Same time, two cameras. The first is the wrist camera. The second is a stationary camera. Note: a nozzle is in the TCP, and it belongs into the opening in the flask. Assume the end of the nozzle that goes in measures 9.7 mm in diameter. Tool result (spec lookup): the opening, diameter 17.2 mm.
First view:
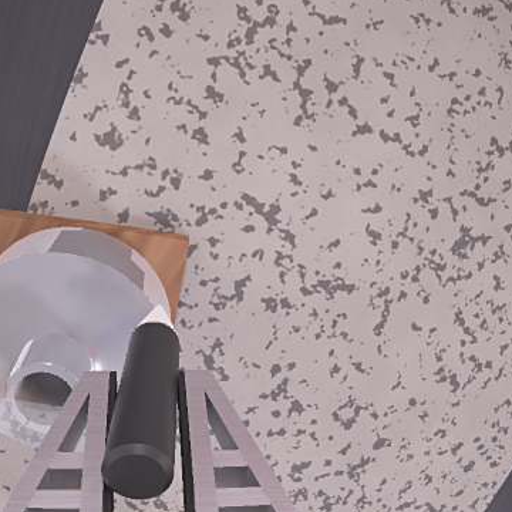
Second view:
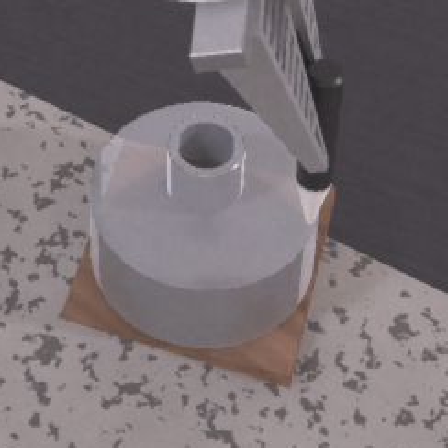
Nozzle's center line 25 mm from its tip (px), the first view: (152, 360)
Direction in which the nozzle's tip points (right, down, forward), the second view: [0.02, 0.77, 0.64]
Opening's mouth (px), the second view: (206, 145)
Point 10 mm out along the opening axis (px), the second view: (207, 123)
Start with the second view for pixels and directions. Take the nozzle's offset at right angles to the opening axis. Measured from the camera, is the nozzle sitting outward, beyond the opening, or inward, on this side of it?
Inward
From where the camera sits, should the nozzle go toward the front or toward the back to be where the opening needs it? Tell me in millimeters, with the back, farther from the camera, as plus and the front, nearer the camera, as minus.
+31 mm
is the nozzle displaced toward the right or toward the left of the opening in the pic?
toward the right
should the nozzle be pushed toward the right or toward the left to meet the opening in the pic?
toward the left
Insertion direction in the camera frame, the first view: [0.01, -0.45, 0.89]
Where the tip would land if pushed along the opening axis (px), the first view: (159, 292)
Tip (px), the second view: (309, 221)
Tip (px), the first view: (159, 309)
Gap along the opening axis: 11 mm
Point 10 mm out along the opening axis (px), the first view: (37, 419)
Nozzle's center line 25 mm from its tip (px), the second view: (316, 160)
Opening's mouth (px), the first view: (44, 399)
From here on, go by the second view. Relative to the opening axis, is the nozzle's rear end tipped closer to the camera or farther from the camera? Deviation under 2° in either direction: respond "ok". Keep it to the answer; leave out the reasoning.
Farther
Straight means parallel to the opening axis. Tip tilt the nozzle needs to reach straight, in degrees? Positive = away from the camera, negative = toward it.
+3°
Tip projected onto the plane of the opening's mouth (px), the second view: (307, 244)
